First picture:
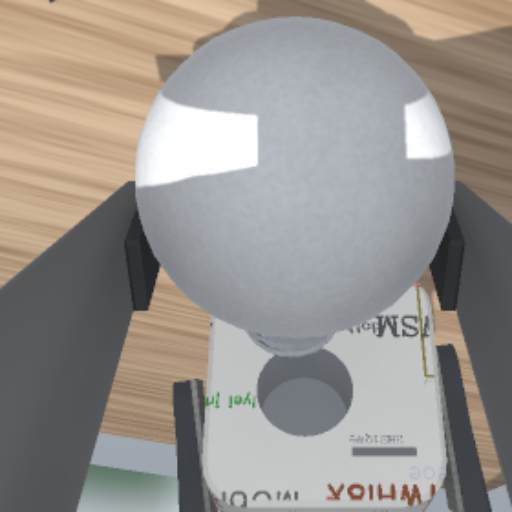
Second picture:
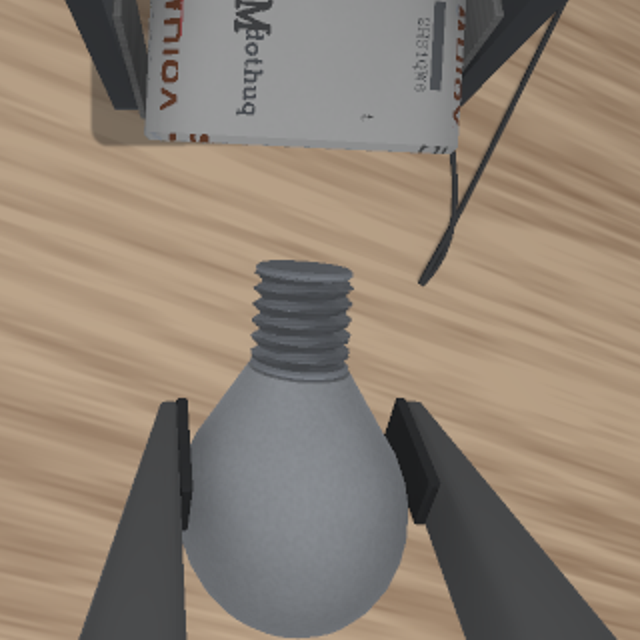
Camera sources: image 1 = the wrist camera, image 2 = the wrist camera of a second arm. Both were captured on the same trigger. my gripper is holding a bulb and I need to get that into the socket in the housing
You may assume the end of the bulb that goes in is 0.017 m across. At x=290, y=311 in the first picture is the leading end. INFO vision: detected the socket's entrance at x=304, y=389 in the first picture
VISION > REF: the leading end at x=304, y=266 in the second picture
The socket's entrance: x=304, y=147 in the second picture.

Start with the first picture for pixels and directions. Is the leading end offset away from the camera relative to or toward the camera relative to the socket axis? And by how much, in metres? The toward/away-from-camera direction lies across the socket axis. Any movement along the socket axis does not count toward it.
0.0059 m away
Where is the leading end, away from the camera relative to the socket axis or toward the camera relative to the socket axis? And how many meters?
0.0059 m away
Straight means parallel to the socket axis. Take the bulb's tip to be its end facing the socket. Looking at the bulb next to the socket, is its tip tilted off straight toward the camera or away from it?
Its tip is tilted off away from the camera.
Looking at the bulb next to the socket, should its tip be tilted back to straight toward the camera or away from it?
Its tip should be tilted back toward the camera.
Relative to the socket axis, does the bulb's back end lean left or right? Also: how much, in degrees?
1 degree right
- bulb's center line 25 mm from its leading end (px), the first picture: x=293, y=237
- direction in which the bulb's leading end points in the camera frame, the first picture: [-0.03, 0.48, 0.88]
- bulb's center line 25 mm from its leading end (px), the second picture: x=295, y=415
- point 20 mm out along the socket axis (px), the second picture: x=298, y=272
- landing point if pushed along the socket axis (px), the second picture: x=310, y=147
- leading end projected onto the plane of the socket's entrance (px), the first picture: x=291, y=359
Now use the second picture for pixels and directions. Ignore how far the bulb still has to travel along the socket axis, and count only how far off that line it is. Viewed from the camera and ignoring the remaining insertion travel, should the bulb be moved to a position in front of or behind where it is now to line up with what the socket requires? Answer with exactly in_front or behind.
in_front
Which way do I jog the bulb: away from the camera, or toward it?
toward
